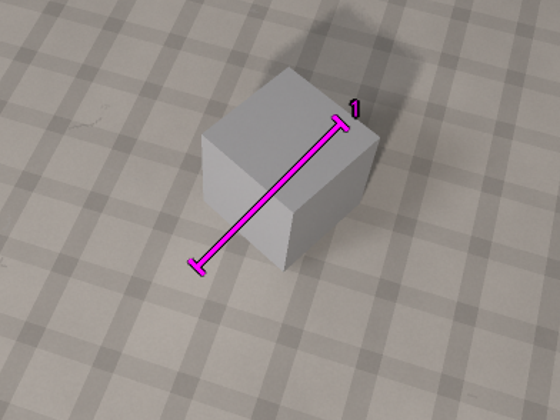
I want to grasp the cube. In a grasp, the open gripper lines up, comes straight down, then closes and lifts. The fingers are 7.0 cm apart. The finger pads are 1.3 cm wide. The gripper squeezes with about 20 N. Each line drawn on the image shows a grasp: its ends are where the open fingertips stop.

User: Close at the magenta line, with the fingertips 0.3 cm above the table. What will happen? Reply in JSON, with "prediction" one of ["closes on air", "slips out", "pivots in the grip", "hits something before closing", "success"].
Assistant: {"prediction": "success"}
